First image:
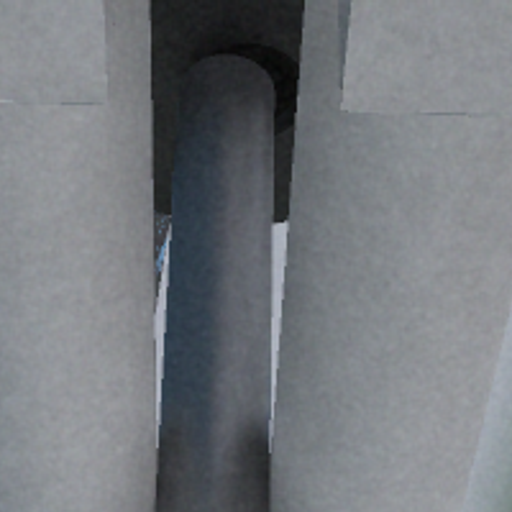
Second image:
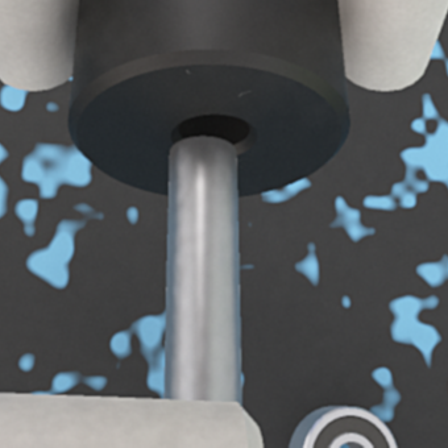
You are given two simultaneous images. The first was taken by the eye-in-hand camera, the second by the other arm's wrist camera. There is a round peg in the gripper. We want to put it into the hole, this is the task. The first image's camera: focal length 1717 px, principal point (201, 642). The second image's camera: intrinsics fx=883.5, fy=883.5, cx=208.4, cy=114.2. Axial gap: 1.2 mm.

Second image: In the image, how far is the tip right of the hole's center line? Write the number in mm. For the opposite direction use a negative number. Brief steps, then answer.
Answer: Tip at (203, 153), hole at (214, 137)
Gap along the axis ≈ 1.2 mm
Pushed straight in, it lands at (203, 143)
Its miss has a component of 11.0 px left
Scale that way ≈ 9.28 px/mm
Offset = 11.0 / 9.28 = 1.2 mm
So: -1.2

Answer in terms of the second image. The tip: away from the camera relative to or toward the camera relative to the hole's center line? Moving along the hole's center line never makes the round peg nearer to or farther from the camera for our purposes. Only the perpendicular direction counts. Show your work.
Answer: The second image: tip at (203, 153), hole at (214, 137)
The first image: tip at (226, 94), hole at (246, 93)
Let g be the gap along the axis, d the offset away from the second image's camera, and s the offset to the right in the second image
s ≈ -1.2 mm
In the second image it looks 1.8 mm out along the axis: 0.86 g + 0.51 d = 1.8
In the first image it looks -1.5 mm across the axis (right is positive): -0.99 d + 0.14 s = -1.5
Solving: g = 1.3 mm, d = 1.3 mm
So: away

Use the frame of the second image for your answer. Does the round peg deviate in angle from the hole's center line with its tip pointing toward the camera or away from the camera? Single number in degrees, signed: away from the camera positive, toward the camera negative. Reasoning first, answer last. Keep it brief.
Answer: If it were straight, the round peg would be seen about 61° from end-on
It's seen about 61° from end-on
Its rear end leans 61 - 61 = 0°
So: 0

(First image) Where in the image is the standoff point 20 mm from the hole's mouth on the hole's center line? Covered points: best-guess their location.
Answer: (242, 291)

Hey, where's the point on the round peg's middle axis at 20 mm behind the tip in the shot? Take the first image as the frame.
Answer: (219, 294)

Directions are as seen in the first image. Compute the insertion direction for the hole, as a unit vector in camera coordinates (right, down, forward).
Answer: [0.03, -0.85, 0.52]

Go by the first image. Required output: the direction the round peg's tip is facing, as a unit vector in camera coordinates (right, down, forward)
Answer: [0.03, -0.85, 0.52]

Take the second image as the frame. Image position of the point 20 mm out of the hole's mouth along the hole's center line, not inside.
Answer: (215, 318)

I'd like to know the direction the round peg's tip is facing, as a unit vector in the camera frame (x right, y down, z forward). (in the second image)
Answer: [0.00, -0.85, 0.53]

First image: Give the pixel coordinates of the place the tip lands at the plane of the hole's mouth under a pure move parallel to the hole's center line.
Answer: (226, 82)

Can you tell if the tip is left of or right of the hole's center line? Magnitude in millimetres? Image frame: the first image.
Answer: left, 1.5 mm

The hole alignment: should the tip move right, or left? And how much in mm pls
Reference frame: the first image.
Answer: right, 1.5 mm
